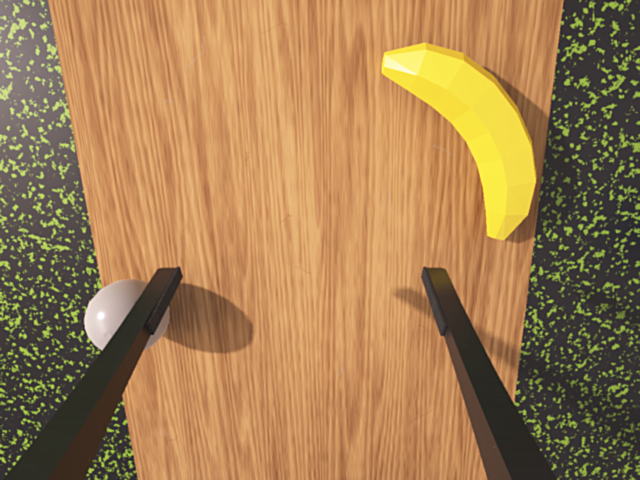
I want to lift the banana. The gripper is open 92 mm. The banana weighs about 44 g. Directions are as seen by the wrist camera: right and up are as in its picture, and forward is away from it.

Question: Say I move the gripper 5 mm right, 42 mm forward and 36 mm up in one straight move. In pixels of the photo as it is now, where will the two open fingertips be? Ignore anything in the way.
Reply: (224, 193) and (408, 192)

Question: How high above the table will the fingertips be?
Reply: 19 mm

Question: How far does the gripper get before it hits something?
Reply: All the way
